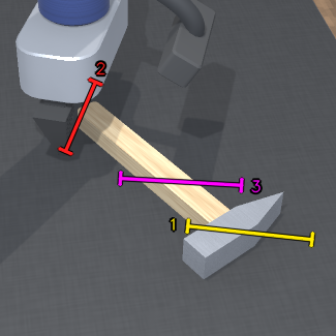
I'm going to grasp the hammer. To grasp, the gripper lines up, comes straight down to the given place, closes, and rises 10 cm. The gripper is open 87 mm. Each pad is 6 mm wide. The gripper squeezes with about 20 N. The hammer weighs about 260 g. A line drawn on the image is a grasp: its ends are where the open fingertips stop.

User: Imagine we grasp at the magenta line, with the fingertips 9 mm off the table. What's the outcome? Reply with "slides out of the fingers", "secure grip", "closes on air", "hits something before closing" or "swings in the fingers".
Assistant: swings in the fingers
